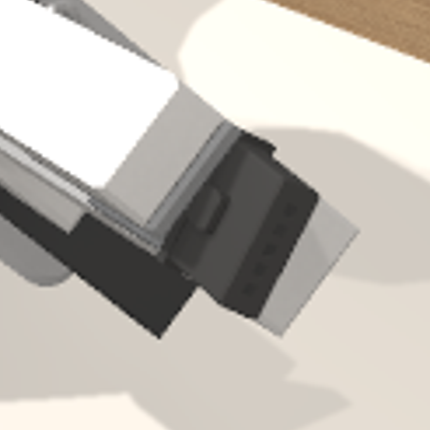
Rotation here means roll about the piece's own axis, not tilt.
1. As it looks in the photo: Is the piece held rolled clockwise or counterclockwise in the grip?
Counterclockwise
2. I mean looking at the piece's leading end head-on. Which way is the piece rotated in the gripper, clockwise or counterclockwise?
Counterclockwise
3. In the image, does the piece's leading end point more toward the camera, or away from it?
Toward
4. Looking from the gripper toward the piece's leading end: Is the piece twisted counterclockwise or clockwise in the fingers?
Clockwise
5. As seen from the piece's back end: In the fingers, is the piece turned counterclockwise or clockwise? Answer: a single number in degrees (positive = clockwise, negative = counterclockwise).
13
